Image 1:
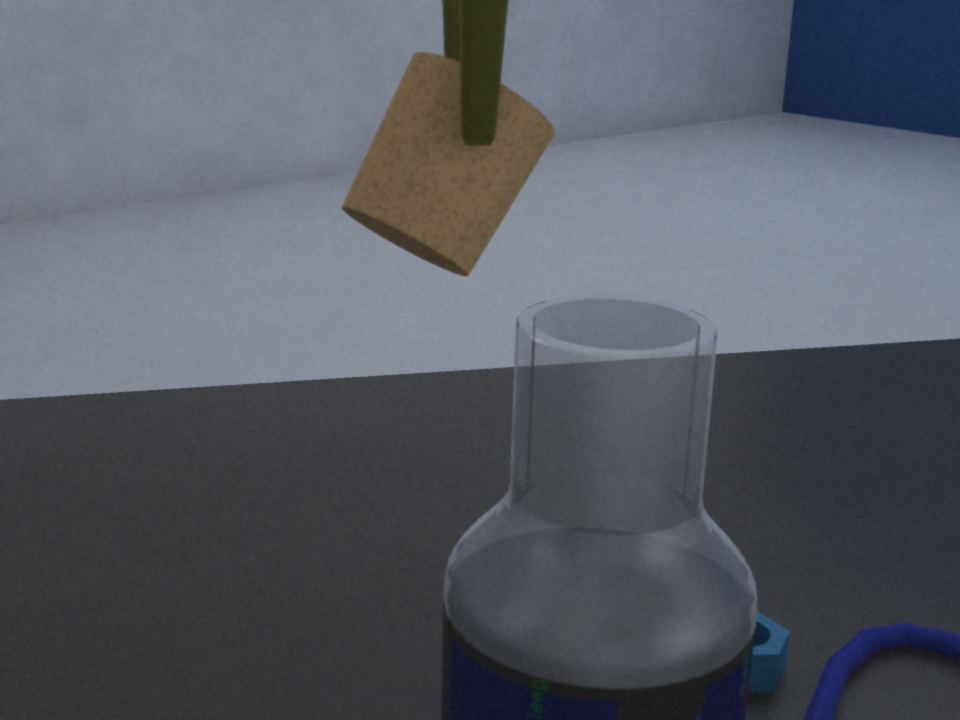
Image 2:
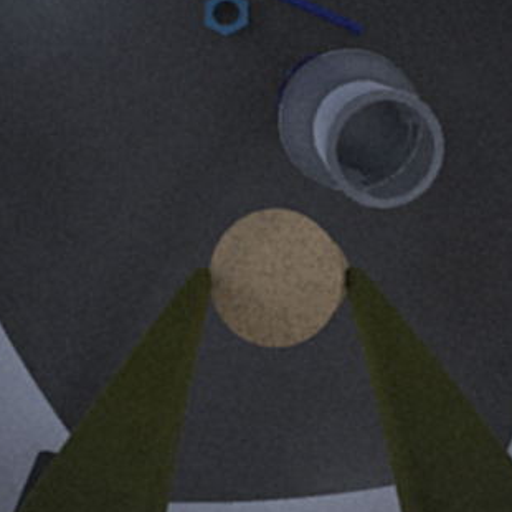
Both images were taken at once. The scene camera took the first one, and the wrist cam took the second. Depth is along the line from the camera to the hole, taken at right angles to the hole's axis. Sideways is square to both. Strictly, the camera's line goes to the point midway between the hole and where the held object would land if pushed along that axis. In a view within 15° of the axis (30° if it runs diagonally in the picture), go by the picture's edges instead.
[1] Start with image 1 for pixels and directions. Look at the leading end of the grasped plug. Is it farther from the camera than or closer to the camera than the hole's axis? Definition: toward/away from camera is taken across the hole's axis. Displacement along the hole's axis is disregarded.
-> farther

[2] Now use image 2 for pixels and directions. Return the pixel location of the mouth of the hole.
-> (387, 150)

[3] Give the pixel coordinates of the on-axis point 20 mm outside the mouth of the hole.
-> (410, 171)

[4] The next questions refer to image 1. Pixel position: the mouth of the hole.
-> (616, 322)

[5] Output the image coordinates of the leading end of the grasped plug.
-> (405, 242)

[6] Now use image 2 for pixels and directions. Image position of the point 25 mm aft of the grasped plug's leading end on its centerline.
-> (278, 277)

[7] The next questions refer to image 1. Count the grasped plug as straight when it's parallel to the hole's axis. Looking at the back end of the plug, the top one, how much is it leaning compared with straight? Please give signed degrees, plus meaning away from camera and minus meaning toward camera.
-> +23°

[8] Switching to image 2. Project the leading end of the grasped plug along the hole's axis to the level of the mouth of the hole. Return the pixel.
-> (301, 262)

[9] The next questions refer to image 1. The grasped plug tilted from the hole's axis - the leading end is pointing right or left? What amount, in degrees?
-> left, 26°

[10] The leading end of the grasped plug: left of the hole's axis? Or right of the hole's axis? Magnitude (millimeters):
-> left, 37 mm

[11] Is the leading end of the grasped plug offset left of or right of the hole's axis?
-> left

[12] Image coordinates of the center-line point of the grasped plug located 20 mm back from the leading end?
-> (458, 143)

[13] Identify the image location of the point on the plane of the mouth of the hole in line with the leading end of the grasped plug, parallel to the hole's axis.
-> (404, 286)

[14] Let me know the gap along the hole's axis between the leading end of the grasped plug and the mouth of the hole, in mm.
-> 8 mm

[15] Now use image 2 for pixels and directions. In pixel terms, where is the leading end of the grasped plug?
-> (303, 276)

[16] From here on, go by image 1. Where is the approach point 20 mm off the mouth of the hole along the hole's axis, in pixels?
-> (623, 203)
